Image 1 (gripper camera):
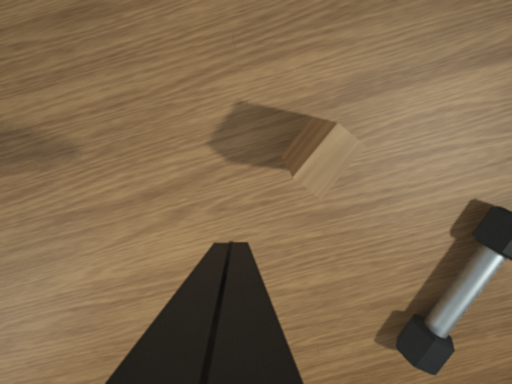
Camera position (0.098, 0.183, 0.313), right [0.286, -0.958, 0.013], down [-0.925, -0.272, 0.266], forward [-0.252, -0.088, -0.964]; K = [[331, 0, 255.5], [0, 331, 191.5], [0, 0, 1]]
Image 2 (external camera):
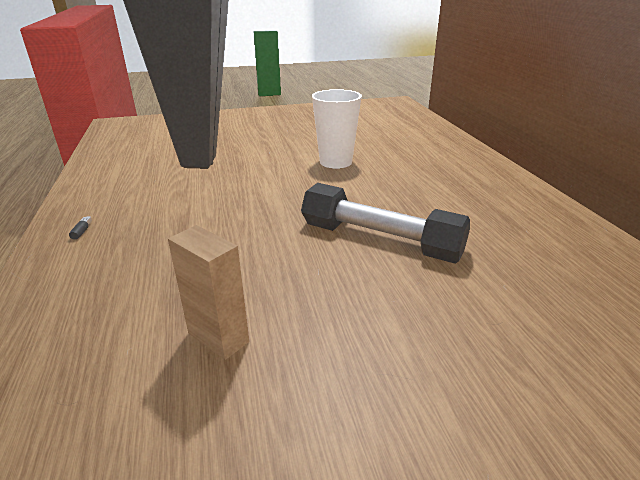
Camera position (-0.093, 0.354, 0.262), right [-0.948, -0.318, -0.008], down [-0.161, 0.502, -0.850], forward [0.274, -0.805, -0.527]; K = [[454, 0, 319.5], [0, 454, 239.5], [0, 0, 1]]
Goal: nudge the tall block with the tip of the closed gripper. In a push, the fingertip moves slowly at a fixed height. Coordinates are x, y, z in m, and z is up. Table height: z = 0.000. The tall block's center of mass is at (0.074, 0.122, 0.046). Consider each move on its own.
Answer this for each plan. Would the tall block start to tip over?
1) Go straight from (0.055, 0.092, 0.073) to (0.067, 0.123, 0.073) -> Yes.
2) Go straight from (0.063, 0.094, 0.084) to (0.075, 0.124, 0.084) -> Yes.
